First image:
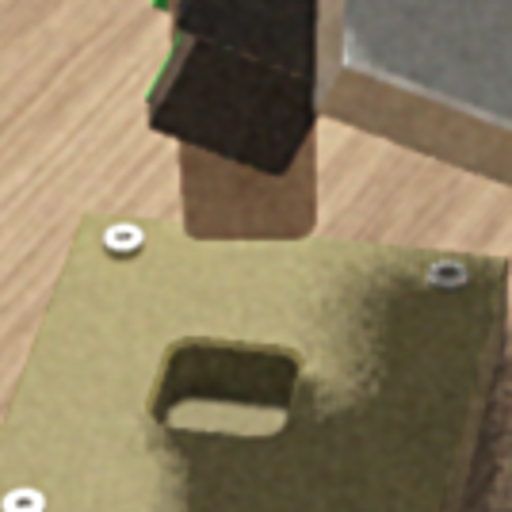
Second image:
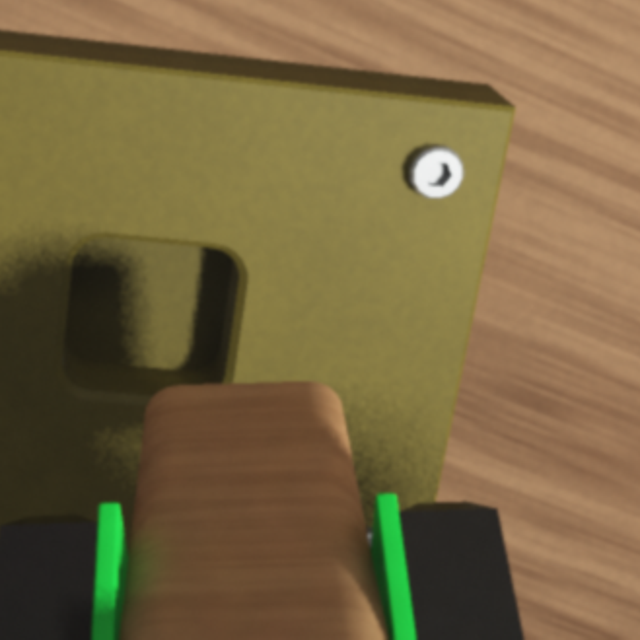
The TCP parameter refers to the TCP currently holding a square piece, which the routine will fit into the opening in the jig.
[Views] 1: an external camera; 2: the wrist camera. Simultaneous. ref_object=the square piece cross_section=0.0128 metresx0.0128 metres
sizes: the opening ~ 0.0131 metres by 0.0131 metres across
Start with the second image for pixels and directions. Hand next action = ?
Swing the square piece's rear end 4° right, pivoting on its tip. Twist it 10° clockwise, as seen from its rear end. Move the square piece 6 mm left and 3 mm closer to the camera. Then slide it straight in.
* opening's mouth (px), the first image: (225, 385)
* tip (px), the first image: (250, 197)
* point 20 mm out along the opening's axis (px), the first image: (219, 221)
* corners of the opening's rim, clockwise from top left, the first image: (174, 337), (303, 351), (277, 434), (146, 419)
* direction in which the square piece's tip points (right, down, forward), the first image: [0.02, 0.65, 0.76]
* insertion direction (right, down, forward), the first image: [0.01, 0.71, 0.71]
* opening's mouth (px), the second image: (150, 323)
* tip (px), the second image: (245, 471)
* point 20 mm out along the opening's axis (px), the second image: (157, 452)
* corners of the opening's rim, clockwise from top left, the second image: (75, 237), (243, 253), (222, 405), (59, 391)
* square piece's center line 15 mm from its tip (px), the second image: (251, 614)
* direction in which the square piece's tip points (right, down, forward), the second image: [0.01, -0.29, 0.96]
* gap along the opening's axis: 19 mm
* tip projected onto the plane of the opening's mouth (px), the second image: (224, 349)
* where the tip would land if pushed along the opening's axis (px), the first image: (254, 349)
